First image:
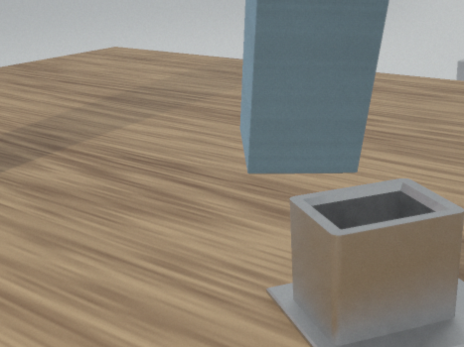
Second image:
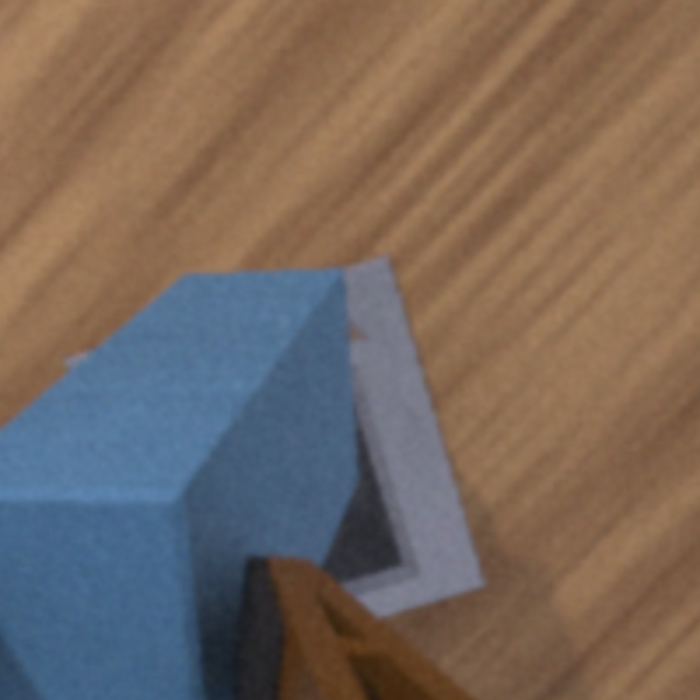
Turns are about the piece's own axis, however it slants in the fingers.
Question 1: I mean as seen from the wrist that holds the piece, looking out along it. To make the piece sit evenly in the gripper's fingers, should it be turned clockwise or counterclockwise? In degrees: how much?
clockwise, 11°
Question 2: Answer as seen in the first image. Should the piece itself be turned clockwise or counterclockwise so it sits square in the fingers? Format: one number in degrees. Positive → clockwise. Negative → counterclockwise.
11
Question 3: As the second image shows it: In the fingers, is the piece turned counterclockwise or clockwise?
counterclockwise
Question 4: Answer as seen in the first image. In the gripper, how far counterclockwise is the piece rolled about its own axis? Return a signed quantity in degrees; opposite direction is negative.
11
